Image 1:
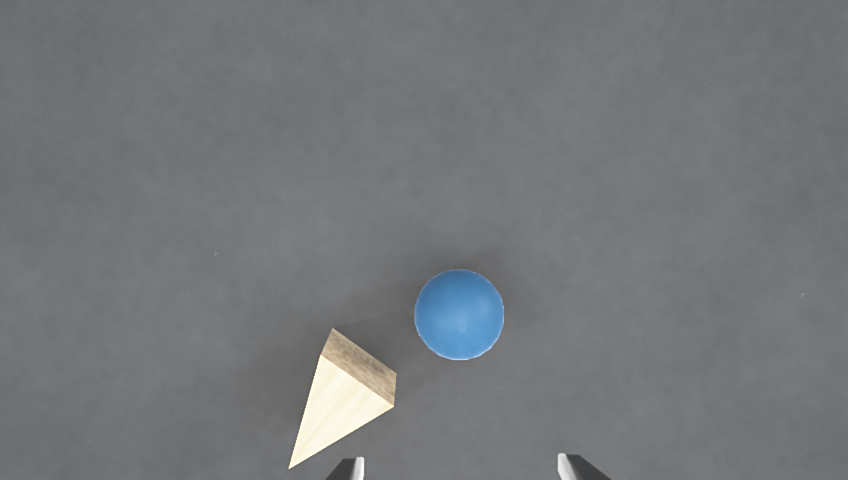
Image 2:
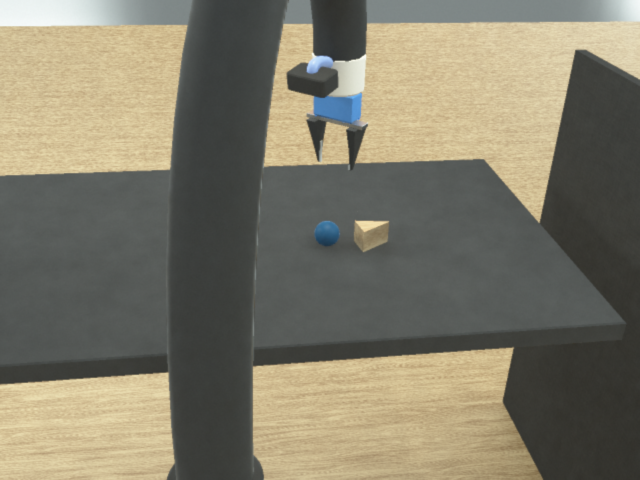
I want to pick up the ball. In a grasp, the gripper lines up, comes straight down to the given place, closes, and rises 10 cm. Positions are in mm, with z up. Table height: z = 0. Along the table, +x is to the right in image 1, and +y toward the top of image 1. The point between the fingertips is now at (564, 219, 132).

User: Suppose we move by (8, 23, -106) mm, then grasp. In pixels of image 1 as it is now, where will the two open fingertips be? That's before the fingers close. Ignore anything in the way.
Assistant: (404, 273) and (517, 271)

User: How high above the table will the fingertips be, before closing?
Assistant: 25 mm

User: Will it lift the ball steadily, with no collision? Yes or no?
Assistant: No

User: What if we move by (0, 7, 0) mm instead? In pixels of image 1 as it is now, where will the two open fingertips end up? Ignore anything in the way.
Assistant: (363, 436) and (558, 432)

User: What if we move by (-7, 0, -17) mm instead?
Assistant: (344, 430) and (517, 427)

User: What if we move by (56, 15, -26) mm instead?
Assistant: (570, 364) and (736, 361)

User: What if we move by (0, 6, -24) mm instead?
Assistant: (370, 396) and (538, 394)
